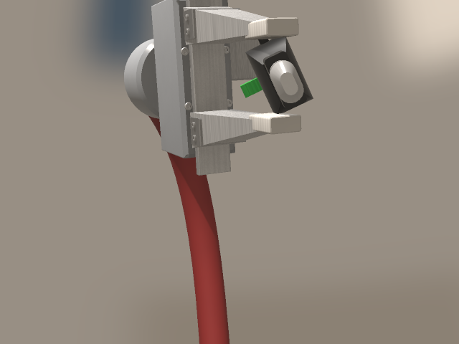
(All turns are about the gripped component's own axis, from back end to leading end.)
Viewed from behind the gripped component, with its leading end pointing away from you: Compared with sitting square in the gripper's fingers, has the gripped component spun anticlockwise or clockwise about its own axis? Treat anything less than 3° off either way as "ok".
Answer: Clockwise

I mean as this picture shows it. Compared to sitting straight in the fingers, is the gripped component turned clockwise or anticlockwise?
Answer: Anticlockwise
